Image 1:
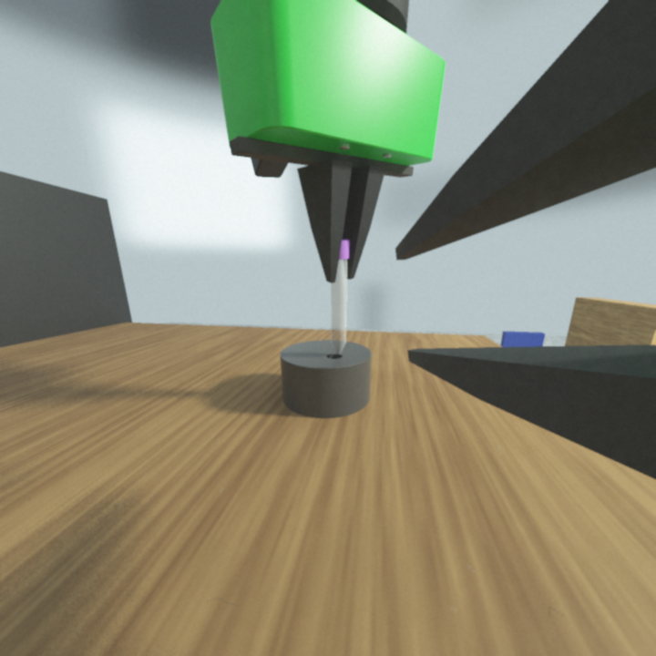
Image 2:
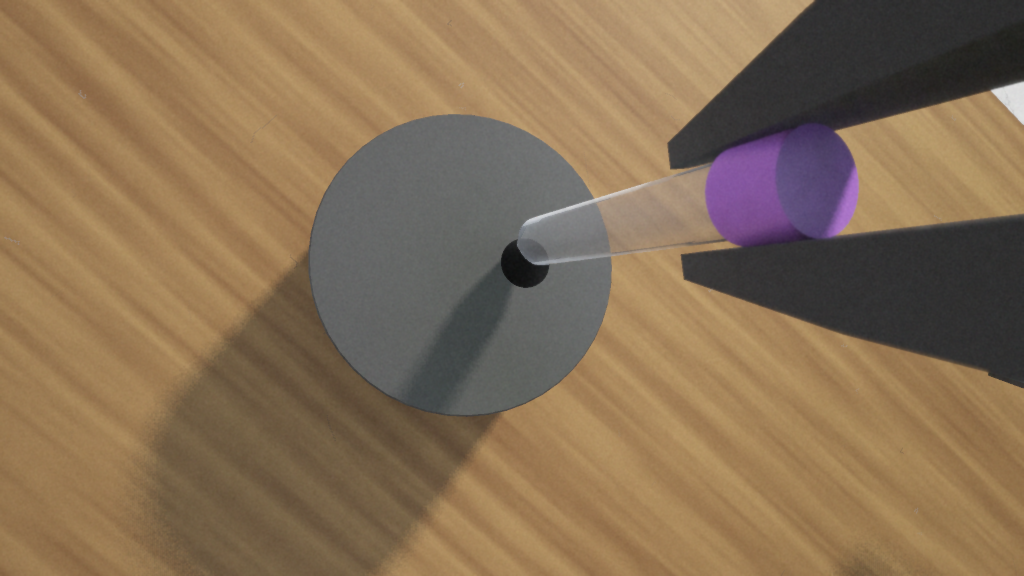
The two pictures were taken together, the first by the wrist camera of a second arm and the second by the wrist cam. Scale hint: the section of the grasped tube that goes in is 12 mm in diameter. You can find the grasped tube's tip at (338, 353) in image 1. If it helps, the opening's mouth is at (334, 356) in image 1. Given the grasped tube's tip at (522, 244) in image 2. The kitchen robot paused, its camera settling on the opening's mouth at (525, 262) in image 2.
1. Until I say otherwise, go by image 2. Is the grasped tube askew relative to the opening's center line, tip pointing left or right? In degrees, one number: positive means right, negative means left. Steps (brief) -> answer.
Tip at (522, 244)
50 mm back along its center line: (631, 221)
If it were straight, that would be at (591, 192)
The difference has a component of 41.6 px right
At about 5.05 px/mm, that's 41.6 / 5.05 = 8.2 mm
Its tail end leans asin(8.2 / 50) = 9° that way, so its tip points left
=> -9
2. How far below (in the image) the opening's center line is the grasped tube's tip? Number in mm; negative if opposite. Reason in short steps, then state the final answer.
Tip at (522, 244), opening at (525, 262)
Gap along the axis ≈ 1.3 mm
Pushed straight in, it lands at (521, 245)
Its miss has a component of 17.0 px toward the top of the picture
Scale that way ≈ 3.69 px/mm
Offset = 17.0 / 3.69 = 4.6 mm
=> -4.6
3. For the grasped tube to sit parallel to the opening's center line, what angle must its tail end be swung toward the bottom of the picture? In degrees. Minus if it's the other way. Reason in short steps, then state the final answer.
Tip at (522, 244)
50 mm back along its center line: (631, 221)
If it were straight, that would be at (591, 192)
The difference has a component of 25.2 px toward the bottom of the picture
At about 5.27 px/mm, that's 25.2 / 5.27 = 4.8 mm
Its tail end leans asin(4.8 / 50) = 6° that way, so its tip points toward the top of the picture
=> -6
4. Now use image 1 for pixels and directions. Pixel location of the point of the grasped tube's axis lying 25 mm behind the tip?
(338, 326)
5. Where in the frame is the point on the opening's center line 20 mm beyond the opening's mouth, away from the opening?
(334, 332)
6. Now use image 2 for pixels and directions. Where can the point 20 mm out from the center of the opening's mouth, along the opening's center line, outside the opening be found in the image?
(547, 248)
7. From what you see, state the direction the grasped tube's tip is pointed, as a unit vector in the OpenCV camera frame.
[-0.39, 0.02, 0.92]
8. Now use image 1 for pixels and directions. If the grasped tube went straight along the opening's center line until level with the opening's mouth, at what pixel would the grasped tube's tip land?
(338, 354)
